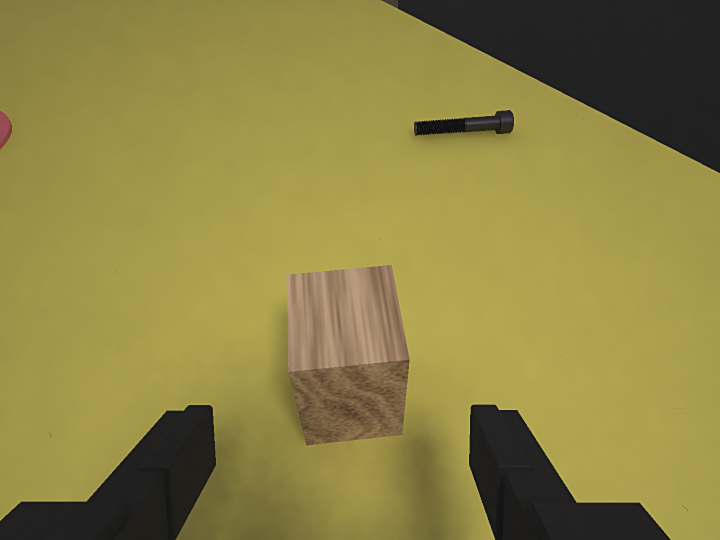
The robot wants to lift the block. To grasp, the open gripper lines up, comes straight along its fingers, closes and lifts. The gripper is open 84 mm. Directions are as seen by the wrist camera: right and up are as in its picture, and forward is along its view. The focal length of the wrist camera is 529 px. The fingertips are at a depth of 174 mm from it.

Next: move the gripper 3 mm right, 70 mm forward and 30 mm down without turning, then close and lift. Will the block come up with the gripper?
No

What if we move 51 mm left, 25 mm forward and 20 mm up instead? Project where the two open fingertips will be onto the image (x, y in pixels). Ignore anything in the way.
(97, 362) and (319, 362)

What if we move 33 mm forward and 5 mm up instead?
(237, 396) and (452, 395)

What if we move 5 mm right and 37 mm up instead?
(229, 323) and (484, 321)

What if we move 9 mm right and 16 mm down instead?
(243, 485) and (497, 485)

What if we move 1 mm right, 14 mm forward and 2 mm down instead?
(227, 428) and (463, 427)

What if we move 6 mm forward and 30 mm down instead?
(219, 519) and (466, 520)

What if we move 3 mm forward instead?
(217, 432) and (467, 432)
